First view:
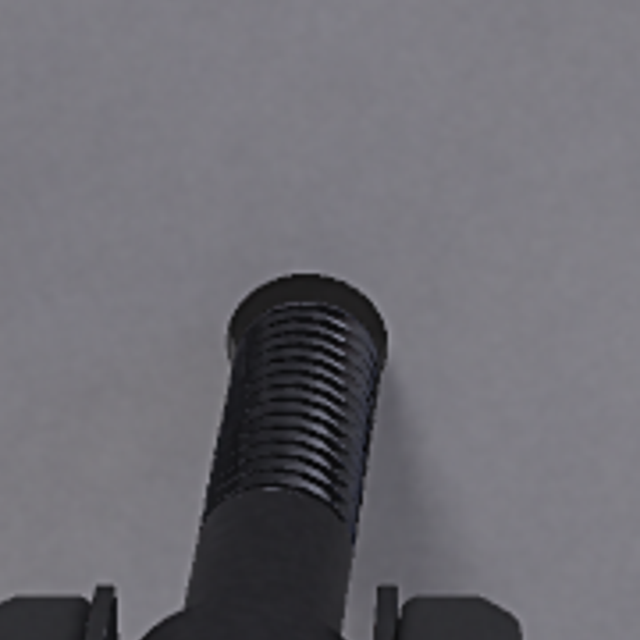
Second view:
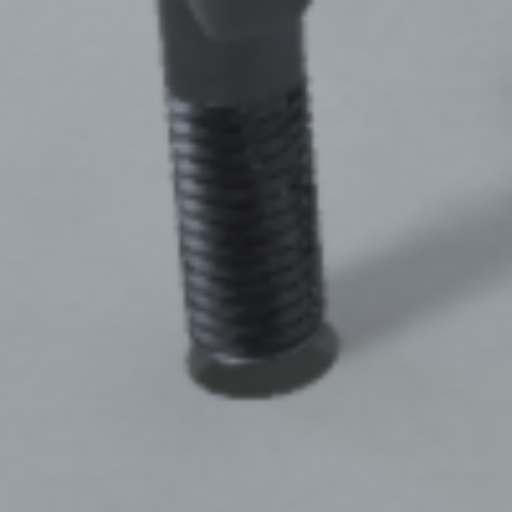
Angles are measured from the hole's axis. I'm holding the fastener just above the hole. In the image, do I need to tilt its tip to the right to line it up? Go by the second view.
Yes
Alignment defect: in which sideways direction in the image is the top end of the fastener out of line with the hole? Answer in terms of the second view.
Right
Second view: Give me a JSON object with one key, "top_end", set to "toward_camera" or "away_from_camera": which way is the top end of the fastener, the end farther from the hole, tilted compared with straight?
{"top_end": "toward_camera"}
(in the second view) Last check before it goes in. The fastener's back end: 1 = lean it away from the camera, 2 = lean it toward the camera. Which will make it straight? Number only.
1
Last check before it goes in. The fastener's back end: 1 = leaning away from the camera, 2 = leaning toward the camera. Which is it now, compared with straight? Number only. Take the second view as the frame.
2
